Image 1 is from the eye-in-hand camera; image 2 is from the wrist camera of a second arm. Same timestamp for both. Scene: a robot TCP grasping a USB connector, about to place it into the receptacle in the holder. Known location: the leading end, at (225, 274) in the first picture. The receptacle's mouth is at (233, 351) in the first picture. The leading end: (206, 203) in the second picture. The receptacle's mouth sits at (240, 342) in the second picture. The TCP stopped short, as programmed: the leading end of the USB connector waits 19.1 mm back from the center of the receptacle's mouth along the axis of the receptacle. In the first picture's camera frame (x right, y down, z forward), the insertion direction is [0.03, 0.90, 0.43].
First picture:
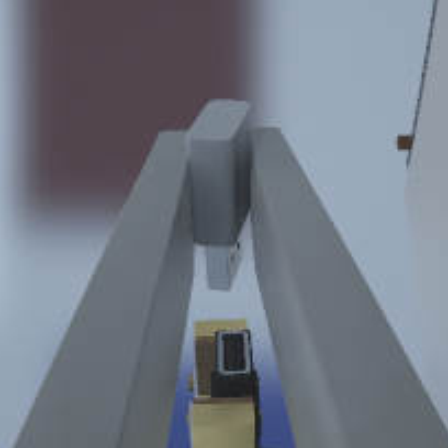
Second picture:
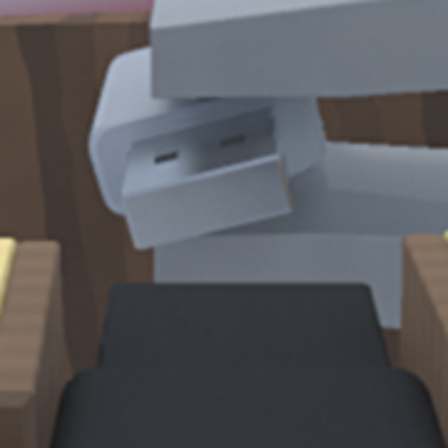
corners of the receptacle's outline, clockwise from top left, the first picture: (222, 333), (243, 333), (246, 370), (223, 371)
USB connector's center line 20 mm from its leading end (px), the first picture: (222, 186)
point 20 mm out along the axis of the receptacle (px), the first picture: (231, 276)
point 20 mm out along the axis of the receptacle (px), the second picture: (235, 215)
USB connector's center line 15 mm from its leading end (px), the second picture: (207, 137)
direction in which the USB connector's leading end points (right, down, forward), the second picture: [-0.03, 0.19, -0.98]
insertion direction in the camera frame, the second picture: [-0.03, 0.19, -0.98]
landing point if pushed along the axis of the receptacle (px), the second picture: (205, 322)
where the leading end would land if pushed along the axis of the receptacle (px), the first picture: (227, 345)

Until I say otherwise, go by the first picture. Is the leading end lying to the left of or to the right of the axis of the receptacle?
left

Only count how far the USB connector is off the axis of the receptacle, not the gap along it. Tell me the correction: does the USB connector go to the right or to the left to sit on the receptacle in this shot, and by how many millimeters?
To the right, 1.3 millimeters

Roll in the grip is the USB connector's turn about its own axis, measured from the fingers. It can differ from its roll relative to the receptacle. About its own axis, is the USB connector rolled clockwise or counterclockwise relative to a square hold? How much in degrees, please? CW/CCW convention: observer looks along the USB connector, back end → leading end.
15° clockwise

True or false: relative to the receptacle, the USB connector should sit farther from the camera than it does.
False

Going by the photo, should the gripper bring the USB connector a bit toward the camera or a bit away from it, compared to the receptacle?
A bit toward the camera, 2.1 mm.

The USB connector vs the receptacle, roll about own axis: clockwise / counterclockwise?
clockwise

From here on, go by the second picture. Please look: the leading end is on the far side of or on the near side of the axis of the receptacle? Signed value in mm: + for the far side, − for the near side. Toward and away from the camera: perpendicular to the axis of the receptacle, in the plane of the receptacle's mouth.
-1.3

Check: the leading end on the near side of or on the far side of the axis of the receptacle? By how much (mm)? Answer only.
1.3 mm to the near side
